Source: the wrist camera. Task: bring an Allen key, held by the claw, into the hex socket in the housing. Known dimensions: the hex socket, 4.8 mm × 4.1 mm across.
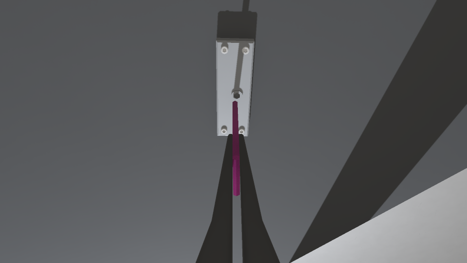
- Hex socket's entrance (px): [236, 95]
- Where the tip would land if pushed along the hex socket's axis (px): [235, 101]
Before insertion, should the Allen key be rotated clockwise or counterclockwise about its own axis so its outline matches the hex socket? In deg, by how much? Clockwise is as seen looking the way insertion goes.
Hard to tell from this view: somewhere between 8° clockwise and 37° counterclockwise. A closer look or another angle would help.
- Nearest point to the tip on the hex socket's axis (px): [236, 97]
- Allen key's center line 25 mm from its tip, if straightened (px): [235, 120]
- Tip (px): [235, 103]
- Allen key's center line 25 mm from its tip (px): [235, 120]
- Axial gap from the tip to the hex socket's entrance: 2.1 mm
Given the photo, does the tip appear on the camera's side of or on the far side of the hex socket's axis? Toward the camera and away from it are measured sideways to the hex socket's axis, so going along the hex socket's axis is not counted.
Far side
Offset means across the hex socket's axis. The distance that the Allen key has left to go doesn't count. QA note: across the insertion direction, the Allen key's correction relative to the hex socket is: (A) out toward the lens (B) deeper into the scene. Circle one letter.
A
